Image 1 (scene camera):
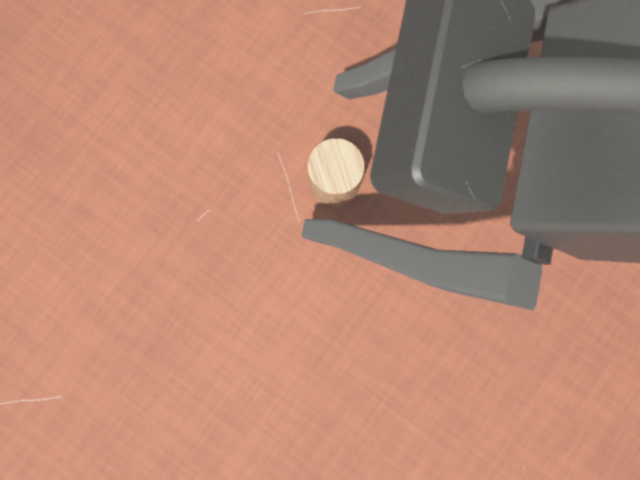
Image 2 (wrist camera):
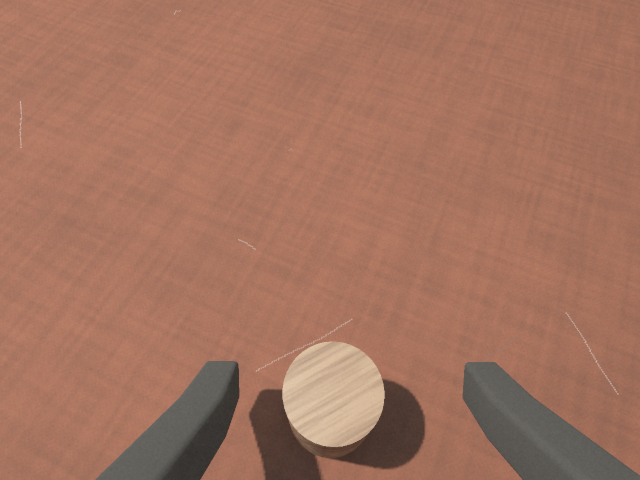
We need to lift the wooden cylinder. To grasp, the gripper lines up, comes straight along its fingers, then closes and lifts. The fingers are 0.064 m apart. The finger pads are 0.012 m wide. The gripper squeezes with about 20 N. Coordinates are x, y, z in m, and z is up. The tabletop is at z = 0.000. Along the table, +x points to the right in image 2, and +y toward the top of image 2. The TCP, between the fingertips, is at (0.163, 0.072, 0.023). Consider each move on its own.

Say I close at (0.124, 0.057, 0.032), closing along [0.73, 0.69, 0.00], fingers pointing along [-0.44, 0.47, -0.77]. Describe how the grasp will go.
A finger hits the wooden cylinder on the way in.

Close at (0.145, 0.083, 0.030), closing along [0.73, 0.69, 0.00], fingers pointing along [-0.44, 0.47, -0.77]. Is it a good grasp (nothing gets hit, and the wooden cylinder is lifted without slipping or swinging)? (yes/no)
no

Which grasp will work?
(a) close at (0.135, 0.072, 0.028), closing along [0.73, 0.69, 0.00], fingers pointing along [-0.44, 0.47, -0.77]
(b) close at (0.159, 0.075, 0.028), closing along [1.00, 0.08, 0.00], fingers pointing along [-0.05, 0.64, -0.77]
(b)

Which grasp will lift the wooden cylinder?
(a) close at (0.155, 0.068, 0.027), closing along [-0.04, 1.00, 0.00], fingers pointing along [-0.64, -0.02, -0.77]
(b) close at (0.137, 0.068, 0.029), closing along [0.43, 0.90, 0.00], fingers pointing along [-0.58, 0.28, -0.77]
(a)

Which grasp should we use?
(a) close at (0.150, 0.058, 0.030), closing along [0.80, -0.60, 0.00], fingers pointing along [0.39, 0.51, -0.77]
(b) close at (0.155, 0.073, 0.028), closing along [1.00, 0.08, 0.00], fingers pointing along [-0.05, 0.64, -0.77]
(b)

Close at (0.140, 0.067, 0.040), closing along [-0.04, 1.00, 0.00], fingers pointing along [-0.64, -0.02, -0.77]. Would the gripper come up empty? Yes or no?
Yes
